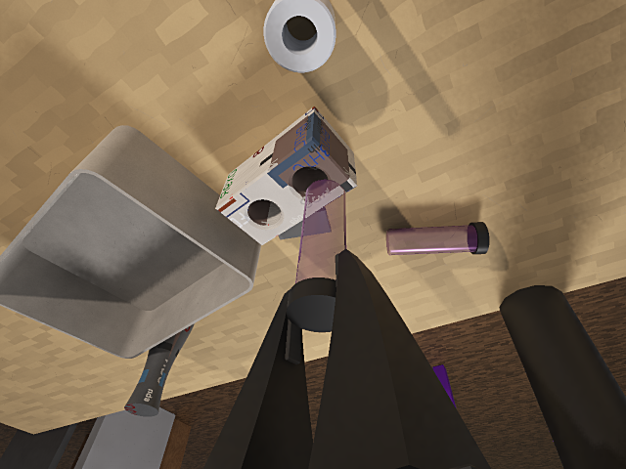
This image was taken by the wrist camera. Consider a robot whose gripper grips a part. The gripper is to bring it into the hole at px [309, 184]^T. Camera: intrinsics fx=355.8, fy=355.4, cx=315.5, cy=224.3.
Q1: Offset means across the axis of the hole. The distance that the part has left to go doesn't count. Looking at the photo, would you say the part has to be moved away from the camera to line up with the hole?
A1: Yes

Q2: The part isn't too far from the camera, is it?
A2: No, it isn't.

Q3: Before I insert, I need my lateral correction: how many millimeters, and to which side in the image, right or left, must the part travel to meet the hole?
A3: 9.5 mm, left

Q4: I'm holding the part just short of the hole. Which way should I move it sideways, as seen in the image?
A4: Left.

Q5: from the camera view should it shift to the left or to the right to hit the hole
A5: to the left

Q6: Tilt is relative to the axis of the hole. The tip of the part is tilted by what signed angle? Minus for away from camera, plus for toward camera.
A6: +2°
